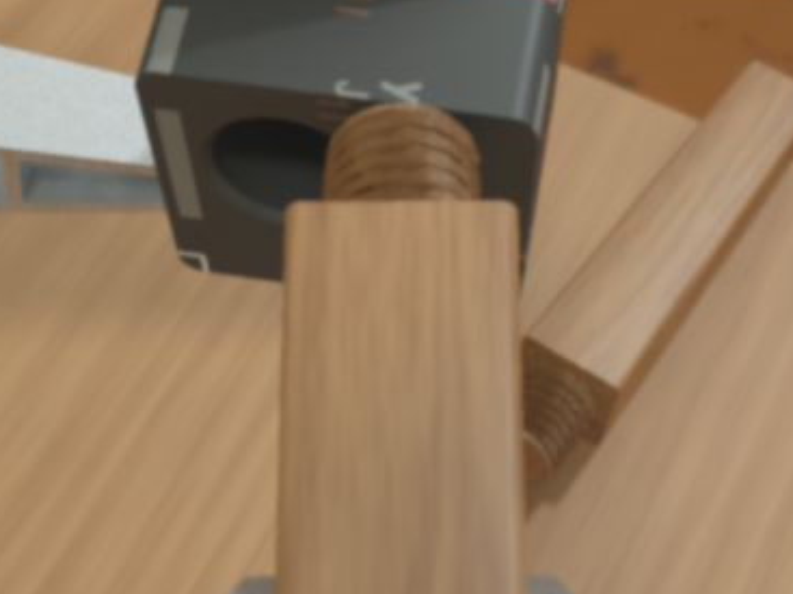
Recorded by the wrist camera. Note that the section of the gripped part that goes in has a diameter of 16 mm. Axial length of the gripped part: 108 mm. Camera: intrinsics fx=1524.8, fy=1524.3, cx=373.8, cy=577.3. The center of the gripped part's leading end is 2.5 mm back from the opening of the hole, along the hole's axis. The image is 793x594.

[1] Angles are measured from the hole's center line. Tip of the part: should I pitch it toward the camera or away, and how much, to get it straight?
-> Toward, 13°

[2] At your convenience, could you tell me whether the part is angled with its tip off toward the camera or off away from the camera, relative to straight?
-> Away

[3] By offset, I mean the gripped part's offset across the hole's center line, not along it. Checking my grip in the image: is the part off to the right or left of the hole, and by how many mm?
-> Right, 12 mm

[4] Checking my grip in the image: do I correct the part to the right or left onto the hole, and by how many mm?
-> Left, 12 mm

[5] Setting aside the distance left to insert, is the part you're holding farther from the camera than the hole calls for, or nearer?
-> Nearer

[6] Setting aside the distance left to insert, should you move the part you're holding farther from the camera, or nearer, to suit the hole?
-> Farther

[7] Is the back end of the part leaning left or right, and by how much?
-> Right, 8°

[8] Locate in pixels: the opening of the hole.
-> (285, 174)

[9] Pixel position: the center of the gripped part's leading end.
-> (401, 160)

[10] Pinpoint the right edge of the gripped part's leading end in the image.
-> (470, 171)

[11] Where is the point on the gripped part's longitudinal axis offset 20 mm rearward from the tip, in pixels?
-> (401, 305)

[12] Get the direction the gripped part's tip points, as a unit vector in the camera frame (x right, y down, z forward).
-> [0.01, -0.84, 0.55]

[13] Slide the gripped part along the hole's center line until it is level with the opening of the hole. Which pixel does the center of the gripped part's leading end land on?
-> (405, 141)

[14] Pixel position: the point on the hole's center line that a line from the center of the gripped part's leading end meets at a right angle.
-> (281, 193)
